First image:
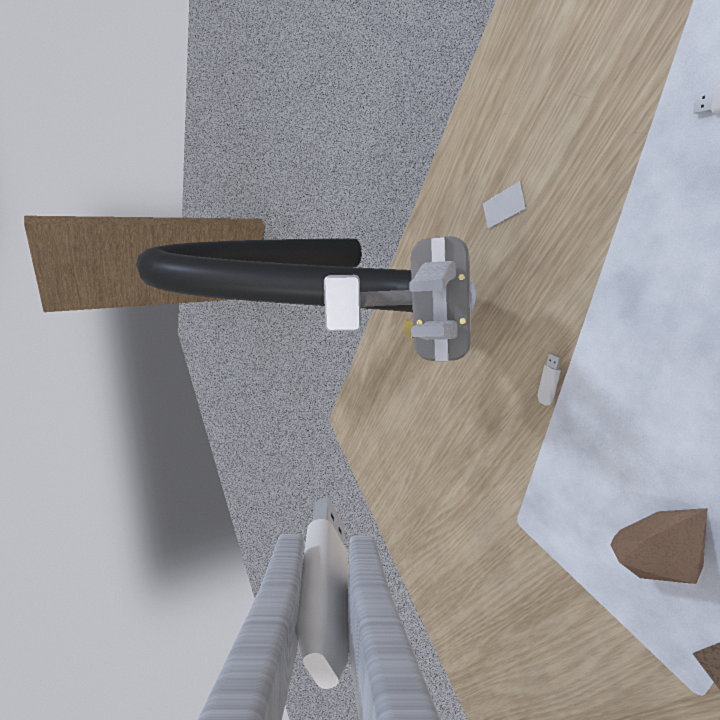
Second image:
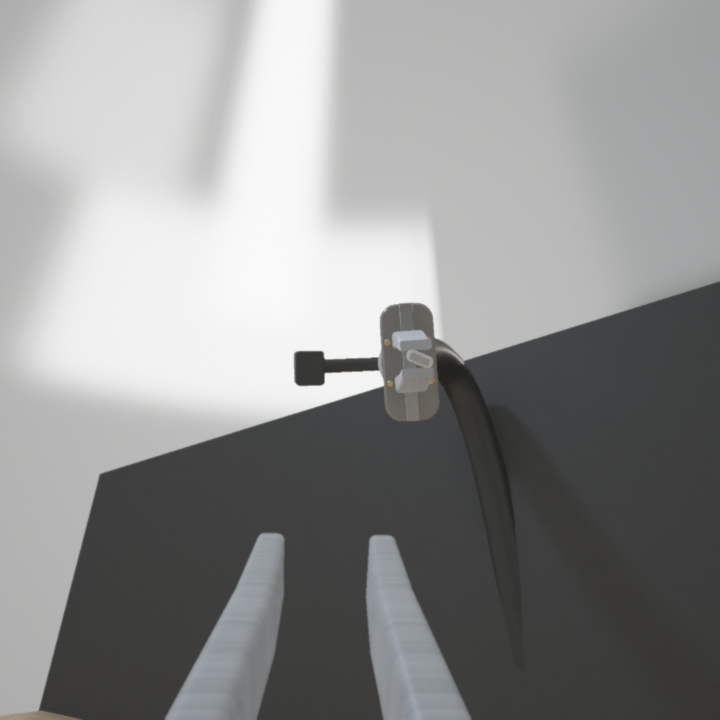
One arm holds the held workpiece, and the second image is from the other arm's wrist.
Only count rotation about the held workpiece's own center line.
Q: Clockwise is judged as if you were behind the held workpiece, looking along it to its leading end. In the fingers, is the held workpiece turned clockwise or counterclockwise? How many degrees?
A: counterclockwise, 27°
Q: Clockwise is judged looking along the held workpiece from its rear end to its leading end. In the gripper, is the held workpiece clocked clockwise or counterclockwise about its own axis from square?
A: counterclockwise
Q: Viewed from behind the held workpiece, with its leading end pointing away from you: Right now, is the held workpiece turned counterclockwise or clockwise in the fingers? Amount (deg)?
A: counterclockwise, 27°
